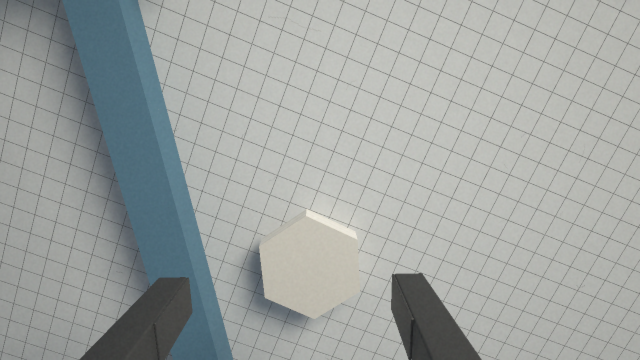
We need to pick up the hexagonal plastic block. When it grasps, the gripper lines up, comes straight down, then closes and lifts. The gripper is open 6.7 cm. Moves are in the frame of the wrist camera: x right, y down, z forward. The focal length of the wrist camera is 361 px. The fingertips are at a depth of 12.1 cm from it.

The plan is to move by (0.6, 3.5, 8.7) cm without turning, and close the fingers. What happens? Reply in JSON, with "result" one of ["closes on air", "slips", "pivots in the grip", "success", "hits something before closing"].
{"result": "slips"}

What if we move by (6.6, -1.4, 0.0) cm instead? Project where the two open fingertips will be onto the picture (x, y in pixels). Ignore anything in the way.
(388, 254) and (588, 250)

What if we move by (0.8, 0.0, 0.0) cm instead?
(215, 294) and (415, 291)

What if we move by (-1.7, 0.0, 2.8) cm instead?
(173, 273) and (336, 270)
